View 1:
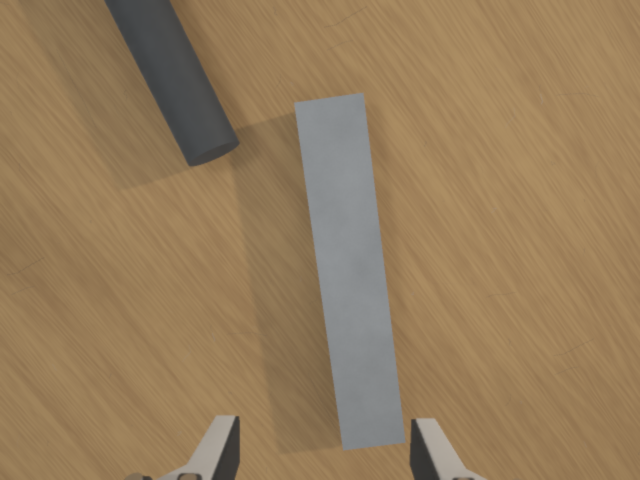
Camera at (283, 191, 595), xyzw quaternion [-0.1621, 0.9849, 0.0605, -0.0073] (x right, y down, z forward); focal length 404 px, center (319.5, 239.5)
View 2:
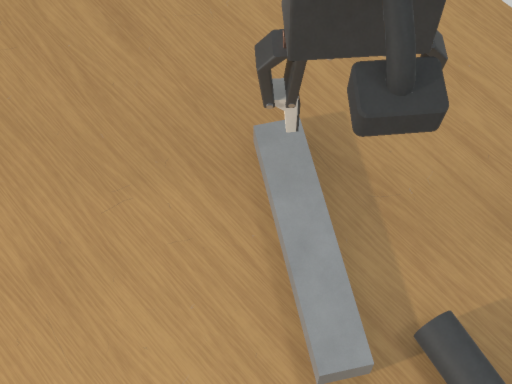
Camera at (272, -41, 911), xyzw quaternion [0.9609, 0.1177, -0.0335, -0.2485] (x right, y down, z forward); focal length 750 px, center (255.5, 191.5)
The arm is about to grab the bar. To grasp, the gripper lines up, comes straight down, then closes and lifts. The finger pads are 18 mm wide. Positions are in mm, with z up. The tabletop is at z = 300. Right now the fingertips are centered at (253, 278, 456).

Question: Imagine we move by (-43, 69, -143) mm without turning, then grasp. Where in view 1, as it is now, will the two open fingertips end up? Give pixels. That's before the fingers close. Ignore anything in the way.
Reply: (306, 420) and (391, 421)

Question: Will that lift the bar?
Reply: No.

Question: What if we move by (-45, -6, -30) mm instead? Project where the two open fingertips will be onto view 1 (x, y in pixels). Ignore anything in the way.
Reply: (354, 415) and (495, 417)

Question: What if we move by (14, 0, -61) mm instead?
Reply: (238, 359) and (359, 361)

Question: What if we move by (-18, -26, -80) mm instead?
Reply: (312, 320) and (425, 321)

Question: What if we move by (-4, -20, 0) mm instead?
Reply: (267, 394) and (439, 397)
